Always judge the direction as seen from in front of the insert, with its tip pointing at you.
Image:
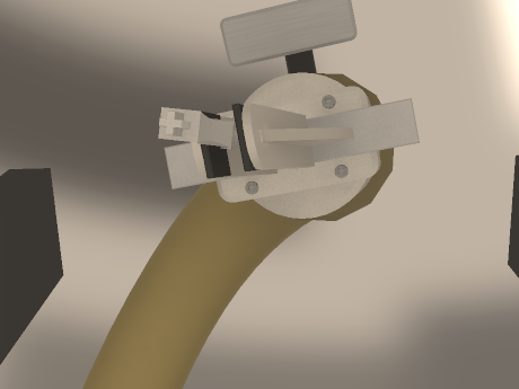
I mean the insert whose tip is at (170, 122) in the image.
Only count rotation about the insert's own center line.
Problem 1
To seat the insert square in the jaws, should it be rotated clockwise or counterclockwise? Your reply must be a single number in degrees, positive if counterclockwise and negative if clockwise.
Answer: +17

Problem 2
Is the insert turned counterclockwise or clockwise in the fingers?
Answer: Clockwise
